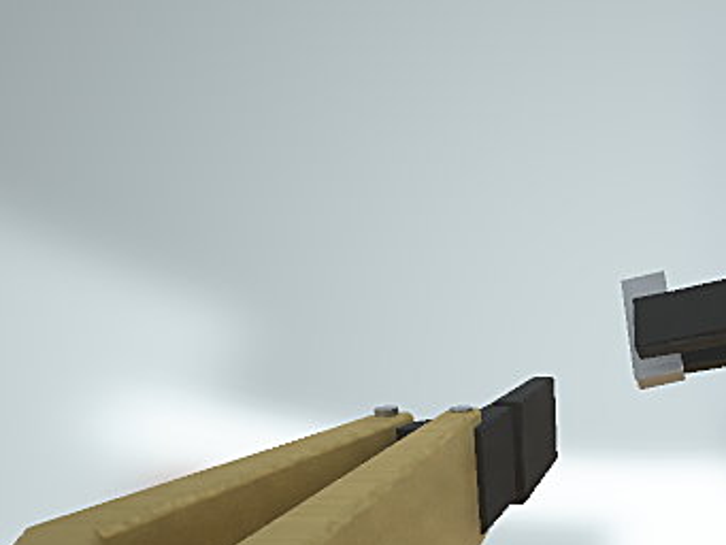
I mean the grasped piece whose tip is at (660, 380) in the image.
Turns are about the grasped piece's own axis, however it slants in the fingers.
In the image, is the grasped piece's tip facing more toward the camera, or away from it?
Toward
